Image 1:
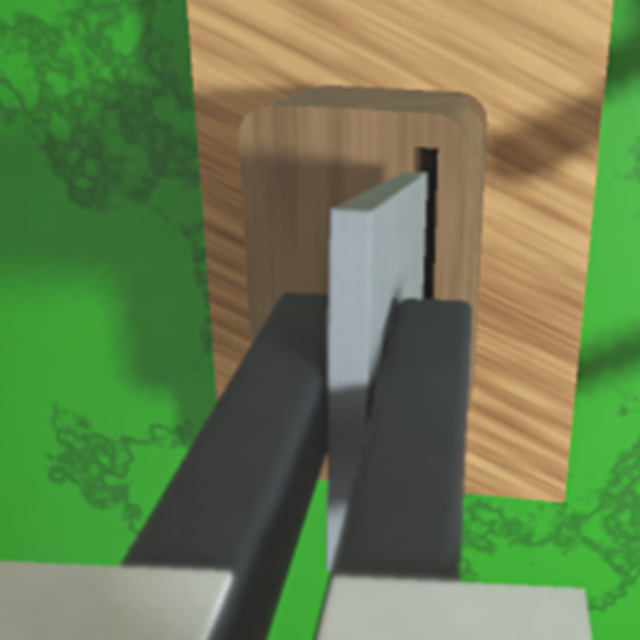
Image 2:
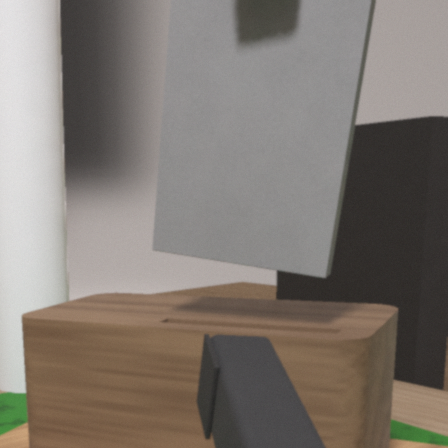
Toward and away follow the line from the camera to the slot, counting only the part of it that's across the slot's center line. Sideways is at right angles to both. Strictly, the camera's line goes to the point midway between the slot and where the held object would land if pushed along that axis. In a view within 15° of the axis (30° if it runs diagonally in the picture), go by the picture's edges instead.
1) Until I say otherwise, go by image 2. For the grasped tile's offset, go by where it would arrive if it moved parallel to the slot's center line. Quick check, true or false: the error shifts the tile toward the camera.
False

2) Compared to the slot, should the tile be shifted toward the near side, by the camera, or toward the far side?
Toward the near side, 1 mm.

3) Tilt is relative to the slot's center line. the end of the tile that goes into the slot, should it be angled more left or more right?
right

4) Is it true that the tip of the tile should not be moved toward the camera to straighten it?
No

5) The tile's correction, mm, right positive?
3 mm
